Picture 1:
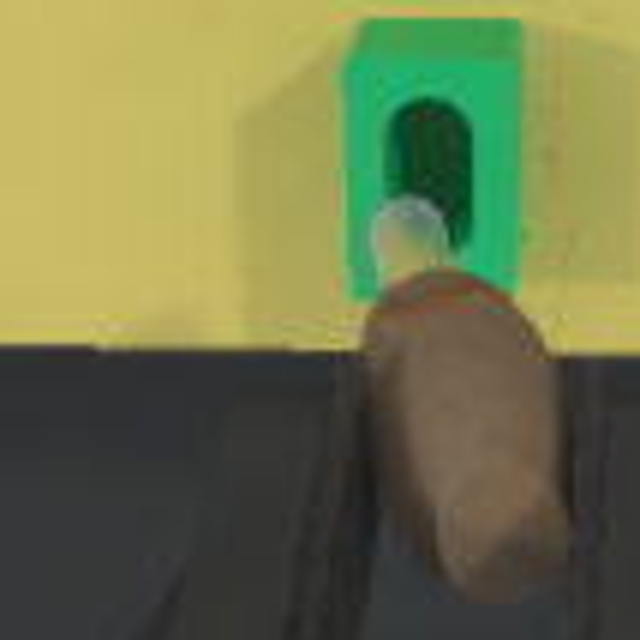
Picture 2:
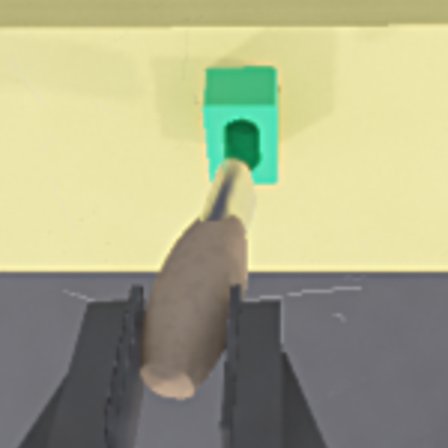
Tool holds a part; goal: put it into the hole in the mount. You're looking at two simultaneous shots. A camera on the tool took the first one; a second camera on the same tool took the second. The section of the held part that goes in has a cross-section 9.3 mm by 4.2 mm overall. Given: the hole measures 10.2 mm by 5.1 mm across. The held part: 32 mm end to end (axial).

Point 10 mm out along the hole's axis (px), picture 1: (412, 246)
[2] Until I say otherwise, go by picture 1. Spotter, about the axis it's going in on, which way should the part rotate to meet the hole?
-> Clockwise
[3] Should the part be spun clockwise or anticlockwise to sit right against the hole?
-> clockwise
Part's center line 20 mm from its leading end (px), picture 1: (467, 425)
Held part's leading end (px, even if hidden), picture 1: (415, 270)
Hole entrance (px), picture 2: (241, 146)
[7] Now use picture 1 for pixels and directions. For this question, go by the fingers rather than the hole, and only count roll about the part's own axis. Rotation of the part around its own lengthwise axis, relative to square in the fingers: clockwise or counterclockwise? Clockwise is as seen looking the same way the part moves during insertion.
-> Counterclockwise
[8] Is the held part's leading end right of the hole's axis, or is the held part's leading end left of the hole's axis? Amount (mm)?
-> 0.5 mm right
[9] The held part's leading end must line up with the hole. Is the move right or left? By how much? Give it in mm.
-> 0.5 mm left
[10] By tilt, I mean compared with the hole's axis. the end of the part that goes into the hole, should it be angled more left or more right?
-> right
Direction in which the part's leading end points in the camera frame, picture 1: [-0.23, -0.39, 0.89]
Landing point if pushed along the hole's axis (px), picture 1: (430, 212)
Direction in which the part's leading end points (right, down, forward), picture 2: [0.23, -0.75, 0.61]
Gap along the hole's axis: 9.0 mm
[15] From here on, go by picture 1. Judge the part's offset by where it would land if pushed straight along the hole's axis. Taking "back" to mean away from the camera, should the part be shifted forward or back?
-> forward
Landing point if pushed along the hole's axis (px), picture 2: (241, 136)
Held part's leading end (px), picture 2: (238, 184)
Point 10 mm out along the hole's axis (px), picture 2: (239, 199)
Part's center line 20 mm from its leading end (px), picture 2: (196, 301)
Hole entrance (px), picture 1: (429, 182)
